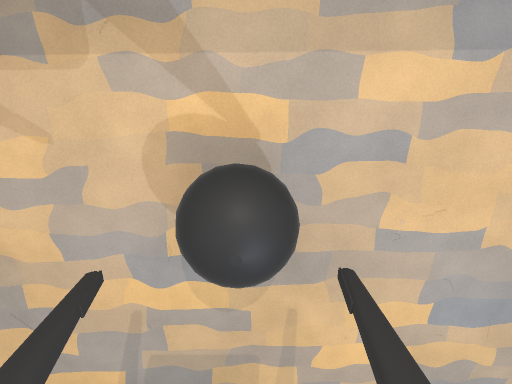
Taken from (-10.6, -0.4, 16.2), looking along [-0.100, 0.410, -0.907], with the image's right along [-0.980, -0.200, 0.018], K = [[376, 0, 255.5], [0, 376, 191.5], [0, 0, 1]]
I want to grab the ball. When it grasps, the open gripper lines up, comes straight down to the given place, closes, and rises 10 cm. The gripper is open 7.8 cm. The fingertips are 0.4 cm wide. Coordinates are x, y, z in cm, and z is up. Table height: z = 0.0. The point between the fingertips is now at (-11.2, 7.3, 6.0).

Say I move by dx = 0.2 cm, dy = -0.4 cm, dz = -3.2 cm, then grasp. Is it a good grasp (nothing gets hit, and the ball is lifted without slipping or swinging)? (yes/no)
yes

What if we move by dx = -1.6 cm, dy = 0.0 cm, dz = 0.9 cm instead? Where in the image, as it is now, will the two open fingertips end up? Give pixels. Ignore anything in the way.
(144, 301) and (391, 297)
